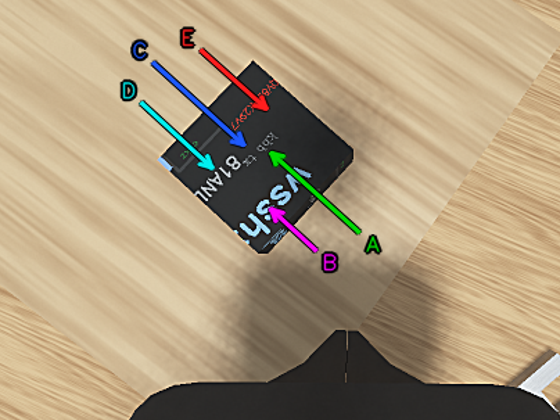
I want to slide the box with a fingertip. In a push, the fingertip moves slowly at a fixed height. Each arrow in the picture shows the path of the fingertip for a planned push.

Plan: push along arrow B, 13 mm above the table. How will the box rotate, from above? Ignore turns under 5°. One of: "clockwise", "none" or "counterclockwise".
clockwise
